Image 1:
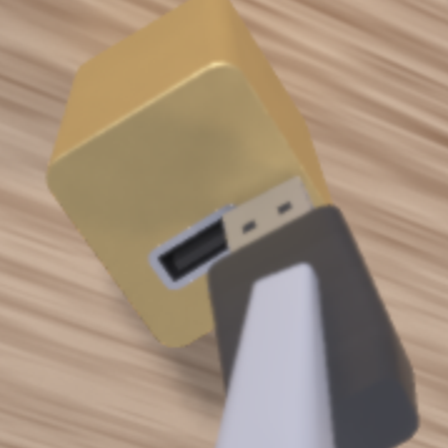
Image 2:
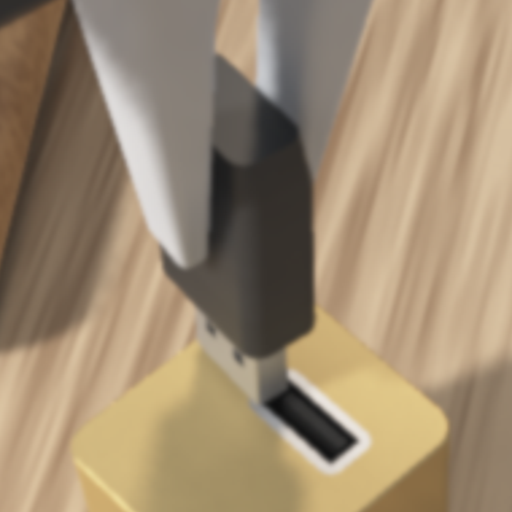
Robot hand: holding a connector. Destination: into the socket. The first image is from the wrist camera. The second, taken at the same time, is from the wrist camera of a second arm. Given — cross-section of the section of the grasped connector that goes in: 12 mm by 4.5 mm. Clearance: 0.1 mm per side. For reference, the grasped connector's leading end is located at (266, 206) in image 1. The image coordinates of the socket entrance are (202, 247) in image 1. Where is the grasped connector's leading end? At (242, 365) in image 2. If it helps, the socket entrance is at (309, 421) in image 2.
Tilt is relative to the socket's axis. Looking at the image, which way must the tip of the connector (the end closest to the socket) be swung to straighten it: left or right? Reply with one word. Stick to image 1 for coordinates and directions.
right

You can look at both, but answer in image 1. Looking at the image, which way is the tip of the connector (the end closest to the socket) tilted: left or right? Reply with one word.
left

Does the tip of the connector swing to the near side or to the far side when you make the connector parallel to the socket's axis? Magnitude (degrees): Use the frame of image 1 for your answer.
far side, 4°

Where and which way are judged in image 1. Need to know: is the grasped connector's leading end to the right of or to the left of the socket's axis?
right

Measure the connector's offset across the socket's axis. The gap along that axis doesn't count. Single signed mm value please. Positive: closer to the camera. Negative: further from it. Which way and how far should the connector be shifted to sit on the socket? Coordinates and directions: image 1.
-5

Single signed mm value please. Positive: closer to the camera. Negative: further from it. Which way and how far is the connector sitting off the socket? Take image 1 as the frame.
5

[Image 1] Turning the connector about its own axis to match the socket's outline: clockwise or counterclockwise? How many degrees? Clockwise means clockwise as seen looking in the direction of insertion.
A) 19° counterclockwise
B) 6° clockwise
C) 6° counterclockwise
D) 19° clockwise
C
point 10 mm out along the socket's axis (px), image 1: (204, 290)
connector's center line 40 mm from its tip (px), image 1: (336, 439)
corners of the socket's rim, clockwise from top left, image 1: (156, 257), (231, 211), (248, 237), (174, 283)
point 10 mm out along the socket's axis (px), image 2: (304, 371)
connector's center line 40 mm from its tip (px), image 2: (226, 109)
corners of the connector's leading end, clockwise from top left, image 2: (196, 343), (228, 325), (289, 388), (257, 407)
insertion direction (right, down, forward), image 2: [-0.01, 0.50, 0.86]
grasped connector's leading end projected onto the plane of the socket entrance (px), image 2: (243, 368)
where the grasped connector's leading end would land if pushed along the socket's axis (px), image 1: (266, 204)

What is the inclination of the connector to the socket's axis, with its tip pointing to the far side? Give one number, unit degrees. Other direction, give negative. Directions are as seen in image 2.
-5

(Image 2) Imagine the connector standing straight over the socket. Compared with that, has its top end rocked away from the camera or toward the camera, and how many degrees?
Away from the camera, 5 degrees.
